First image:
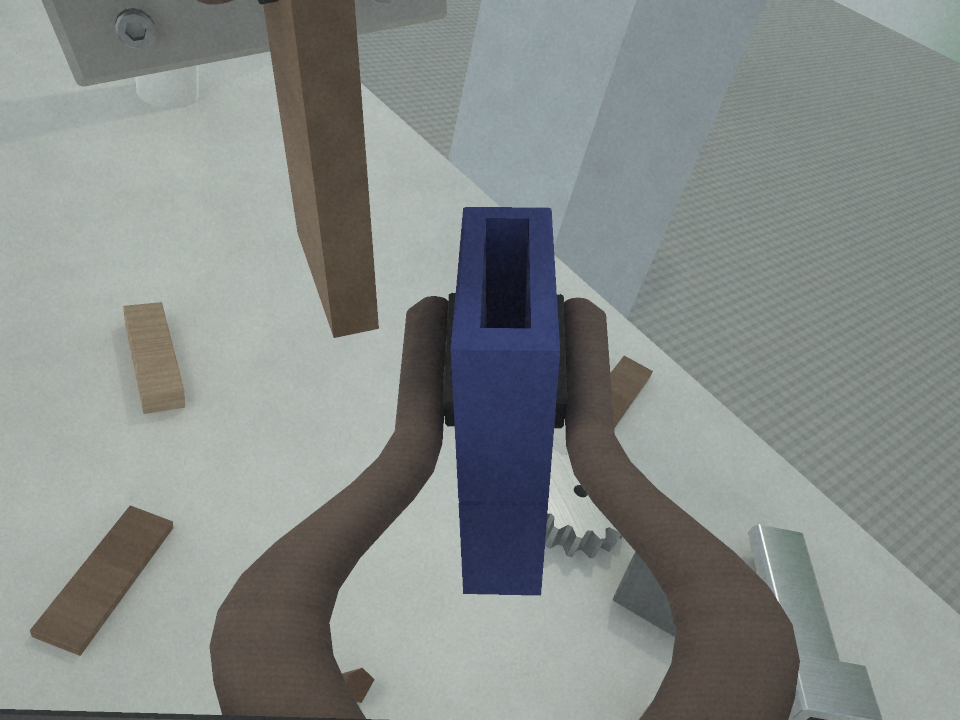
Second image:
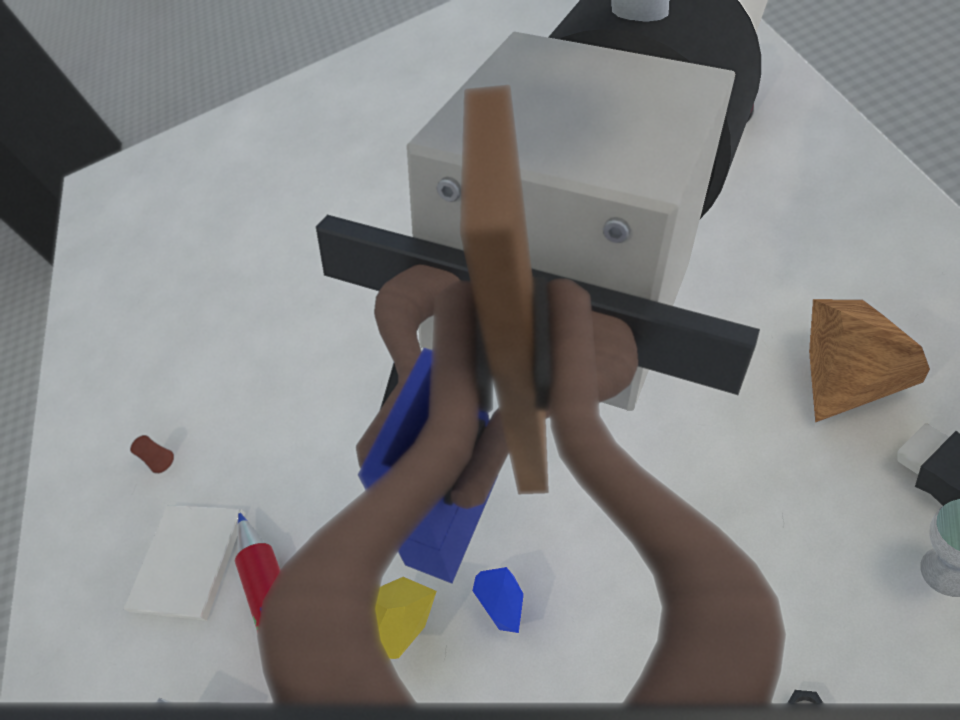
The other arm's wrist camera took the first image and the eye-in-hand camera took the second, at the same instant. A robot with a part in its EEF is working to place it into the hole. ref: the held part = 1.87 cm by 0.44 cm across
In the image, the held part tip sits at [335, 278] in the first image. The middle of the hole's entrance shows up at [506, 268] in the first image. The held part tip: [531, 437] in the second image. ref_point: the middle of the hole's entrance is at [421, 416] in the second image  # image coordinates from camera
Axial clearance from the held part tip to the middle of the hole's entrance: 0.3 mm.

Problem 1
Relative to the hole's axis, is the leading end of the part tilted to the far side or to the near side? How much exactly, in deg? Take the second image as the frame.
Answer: near side, 1 degree

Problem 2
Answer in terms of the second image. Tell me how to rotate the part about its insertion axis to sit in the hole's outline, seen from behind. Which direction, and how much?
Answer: Clockwise, 22 degrees

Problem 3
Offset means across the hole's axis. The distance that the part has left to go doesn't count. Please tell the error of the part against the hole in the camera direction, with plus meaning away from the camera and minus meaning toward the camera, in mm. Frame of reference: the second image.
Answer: -7 mm

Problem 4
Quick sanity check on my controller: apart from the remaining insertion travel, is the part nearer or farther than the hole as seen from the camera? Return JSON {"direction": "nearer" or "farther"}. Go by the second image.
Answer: {"direction": "nearer"}

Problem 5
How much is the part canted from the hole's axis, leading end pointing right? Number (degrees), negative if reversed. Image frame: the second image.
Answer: 2
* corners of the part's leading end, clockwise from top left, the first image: [297, 234], [336, 227], [379, 330], [333, 339]
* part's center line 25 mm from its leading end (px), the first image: [307, 36]
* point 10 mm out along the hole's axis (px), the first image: [507, 185]
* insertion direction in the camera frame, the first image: [0.01, 0.73, 0.69]
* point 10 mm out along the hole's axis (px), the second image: [411, 385]
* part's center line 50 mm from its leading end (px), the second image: [496, 213]
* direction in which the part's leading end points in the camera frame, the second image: [0.13, 0.53, 0.84]
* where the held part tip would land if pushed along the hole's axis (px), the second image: [531, 438]
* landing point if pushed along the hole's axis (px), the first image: [335, 281]
